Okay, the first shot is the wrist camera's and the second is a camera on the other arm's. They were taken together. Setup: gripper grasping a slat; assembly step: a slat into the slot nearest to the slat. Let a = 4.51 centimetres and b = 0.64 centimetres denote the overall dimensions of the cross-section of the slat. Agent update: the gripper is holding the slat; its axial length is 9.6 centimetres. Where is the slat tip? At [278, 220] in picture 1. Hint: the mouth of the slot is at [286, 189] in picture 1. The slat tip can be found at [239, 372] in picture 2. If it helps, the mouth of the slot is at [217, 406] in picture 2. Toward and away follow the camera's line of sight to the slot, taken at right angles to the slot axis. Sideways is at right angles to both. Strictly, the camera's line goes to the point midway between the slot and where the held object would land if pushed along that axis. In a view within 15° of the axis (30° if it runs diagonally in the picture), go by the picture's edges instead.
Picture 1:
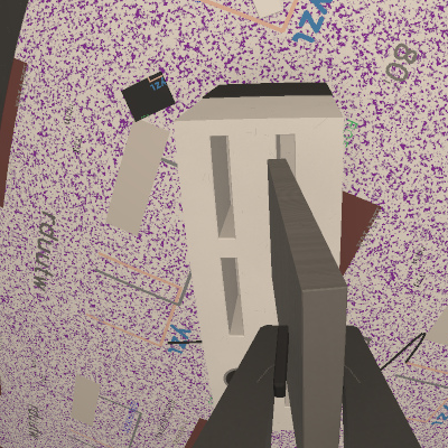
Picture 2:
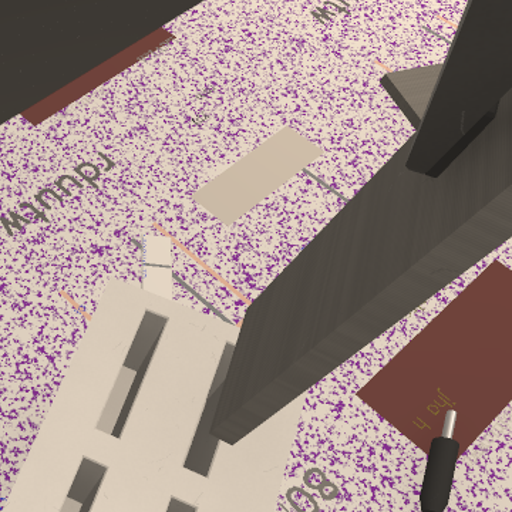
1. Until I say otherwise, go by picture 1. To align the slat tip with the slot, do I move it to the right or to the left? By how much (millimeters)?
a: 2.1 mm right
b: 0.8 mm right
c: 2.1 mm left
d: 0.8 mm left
a
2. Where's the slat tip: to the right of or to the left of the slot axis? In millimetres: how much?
2.1 mm left
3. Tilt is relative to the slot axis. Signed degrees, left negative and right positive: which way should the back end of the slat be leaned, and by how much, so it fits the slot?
-6°
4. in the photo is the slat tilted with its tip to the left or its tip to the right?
left
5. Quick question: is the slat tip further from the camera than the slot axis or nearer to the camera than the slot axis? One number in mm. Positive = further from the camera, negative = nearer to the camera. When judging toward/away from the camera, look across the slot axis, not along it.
2.6
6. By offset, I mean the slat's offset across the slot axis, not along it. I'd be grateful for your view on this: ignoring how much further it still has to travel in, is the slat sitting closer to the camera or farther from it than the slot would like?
farther
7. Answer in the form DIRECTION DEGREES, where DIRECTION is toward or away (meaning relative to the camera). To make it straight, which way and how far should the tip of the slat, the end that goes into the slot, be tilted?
toward 7
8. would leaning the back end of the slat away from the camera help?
yes
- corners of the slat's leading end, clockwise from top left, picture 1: [267, 159], [285, 158], [288, 275], [271, 276]
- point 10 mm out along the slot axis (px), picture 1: [285, 198]
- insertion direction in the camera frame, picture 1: [0.03, -0.34, 0.94]
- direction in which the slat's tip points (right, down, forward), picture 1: [-0.09, -0.23, 0.97]
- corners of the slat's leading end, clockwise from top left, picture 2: [246, 308], [267, 318], [231, 445], [208, 434]
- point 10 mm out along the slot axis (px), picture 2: [230, 392]
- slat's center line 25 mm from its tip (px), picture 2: [296, 321]
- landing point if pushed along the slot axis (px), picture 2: [207, 409]
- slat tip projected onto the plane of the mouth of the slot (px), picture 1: [280, 194]
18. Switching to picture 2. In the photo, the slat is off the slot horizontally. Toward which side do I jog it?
The right side
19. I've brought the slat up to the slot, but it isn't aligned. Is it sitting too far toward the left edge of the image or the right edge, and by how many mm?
The left edge, 1.5 mm
